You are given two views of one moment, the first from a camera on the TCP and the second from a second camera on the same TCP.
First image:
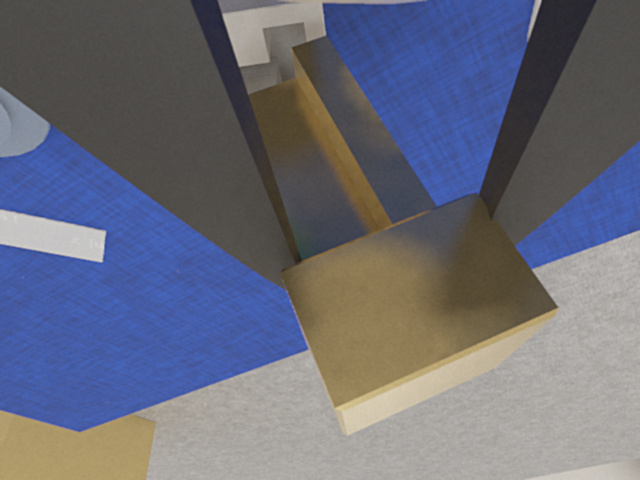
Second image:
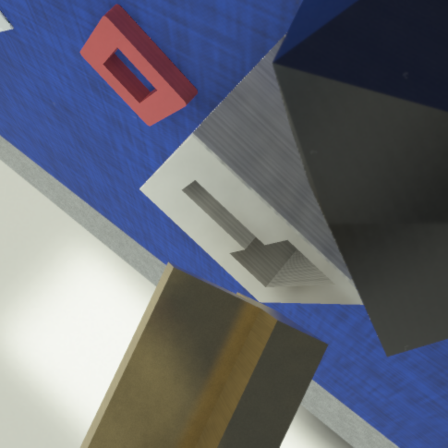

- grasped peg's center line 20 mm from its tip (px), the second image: [200, 368]
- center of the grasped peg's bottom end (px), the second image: [235, 294]
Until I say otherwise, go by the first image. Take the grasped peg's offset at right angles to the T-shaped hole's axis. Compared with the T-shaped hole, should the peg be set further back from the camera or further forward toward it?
Further back
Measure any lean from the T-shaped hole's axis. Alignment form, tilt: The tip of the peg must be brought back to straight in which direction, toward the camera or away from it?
The tip must be brought back 8° away from the camera.
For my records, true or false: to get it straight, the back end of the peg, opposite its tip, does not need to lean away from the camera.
True
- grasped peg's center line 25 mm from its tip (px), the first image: [309, 145]
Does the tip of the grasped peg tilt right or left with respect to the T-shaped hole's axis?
left
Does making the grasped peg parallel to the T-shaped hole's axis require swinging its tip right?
yes
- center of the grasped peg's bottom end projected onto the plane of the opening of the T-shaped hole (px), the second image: [266, 257]
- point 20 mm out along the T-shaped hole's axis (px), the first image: [259, 111]
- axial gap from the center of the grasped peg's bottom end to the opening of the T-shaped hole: 12.6 mm
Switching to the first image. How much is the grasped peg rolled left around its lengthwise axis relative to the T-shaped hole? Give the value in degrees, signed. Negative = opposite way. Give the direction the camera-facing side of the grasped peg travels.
0
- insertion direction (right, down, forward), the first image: [-0.06, -0.76, 0.65]
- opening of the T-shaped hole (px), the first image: [261, 79]
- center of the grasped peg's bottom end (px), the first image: [283, 94]
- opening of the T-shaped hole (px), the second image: [241, 235]
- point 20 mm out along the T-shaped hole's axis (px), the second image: [191, 294]
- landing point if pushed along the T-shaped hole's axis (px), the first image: [283, 75]
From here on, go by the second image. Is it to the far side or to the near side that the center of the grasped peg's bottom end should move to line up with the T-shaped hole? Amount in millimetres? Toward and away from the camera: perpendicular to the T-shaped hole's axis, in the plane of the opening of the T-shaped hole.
1.4 mm to the near side
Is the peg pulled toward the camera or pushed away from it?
pushed
